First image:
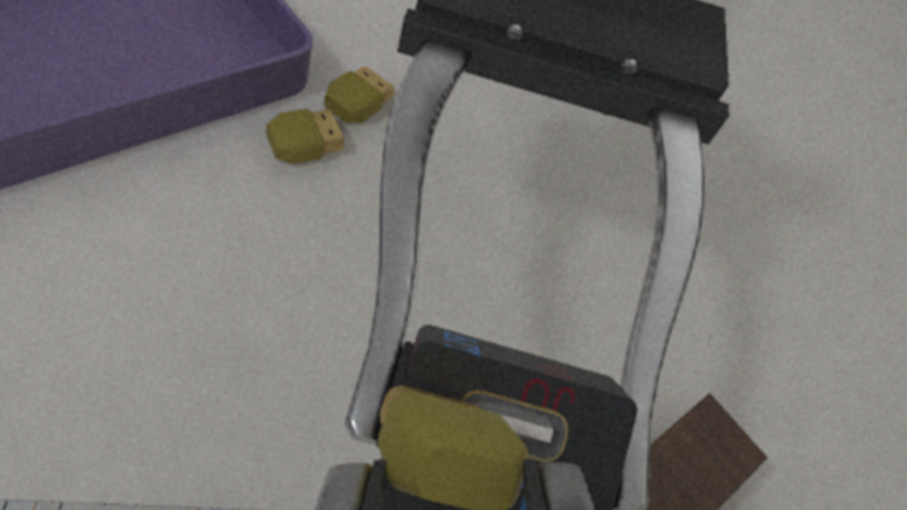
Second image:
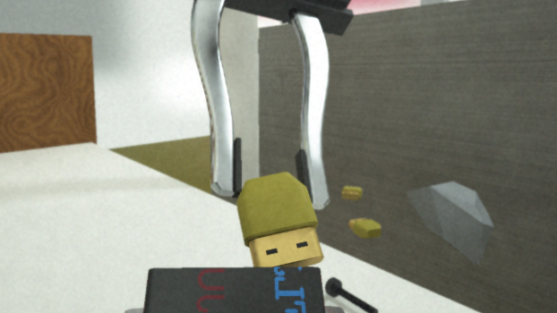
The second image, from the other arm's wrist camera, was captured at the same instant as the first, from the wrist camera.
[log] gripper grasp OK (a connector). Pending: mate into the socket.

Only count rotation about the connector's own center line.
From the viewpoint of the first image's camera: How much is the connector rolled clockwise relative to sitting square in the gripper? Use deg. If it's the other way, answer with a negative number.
18
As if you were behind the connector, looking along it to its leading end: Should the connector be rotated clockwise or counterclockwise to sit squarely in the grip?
counterclockwise
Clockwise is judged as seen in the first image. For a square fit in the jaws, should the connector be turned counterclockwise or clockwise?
counterclockwise
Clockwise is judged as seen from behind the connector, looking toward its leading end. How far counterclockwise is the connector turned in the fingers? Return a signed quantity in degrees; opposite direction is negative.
-18
